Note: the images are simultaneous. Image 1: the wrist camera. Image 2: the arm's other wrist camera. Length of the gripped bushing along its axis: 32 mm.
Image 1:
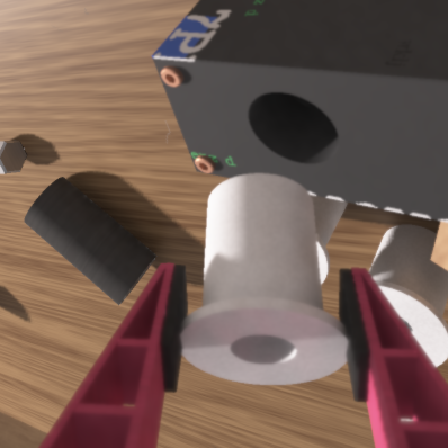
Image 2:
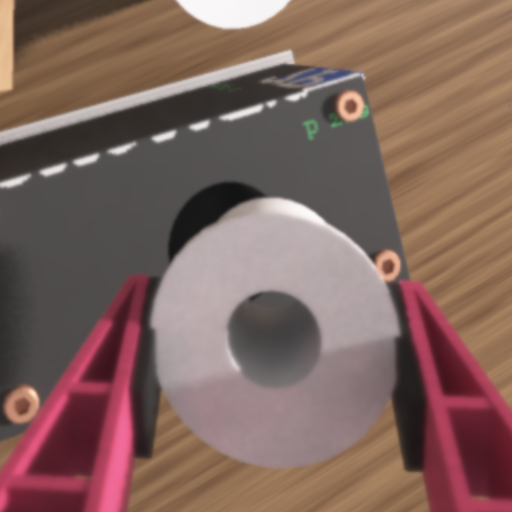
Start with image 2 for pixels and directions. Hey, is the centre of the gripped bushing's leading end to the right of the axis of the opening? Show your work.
Leading end at (271, 270), opening at (227, 245)
Gap along the axis ≈ 23.7 mm
Pushed straight in, it lands at (220, 236)
Its miss has a component of 7.2 px to the left
Scale that way ≈ 4.89 px/mm
Offset = 7.2 / 4.89 = 1.5 mm
Answer: no

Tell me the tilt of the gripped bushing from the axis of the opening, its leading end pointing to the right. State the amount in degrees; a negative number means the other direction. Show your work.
Leading end at (271, 270)
30 mm back along its center line: (273, 333)
If it were straight, that would be at (366, 333)
The difference has a component of 84.3 px to the left
At about 6.89 px/mm, that's 84.3 / 6.89 = 12.2 mm
Its back end leans asin(12.2 / 30) = 24° that way, so its leading end points to the right
Answer: +24

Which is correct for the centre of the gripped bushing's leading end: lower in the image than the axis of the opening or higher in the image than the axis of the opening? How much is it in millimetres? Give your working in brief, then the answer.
Leading end at (271, 270), opening at (227, 245)
Gap along the axis ≈ 23.7 mm
Pushed straight in, it lands at (220, 236)
Its miss has a component of 9.0 px toward the top of the picture
Scale that way ≈ 5.31 px/mm
Offset = 9.0 / 5.31 = 1.7 mm
Answer: 1.7 mm higher
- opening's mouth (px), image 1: (291, 129)
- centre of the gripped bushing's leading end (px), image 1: (260, 206)
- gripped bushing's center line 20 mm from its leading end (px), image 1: (261, 289)
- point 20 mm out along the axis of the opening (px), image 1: (260, 187)
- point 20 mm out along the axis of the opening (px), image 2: (270, 274)
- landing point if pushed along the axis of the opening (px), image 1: (297, 135)
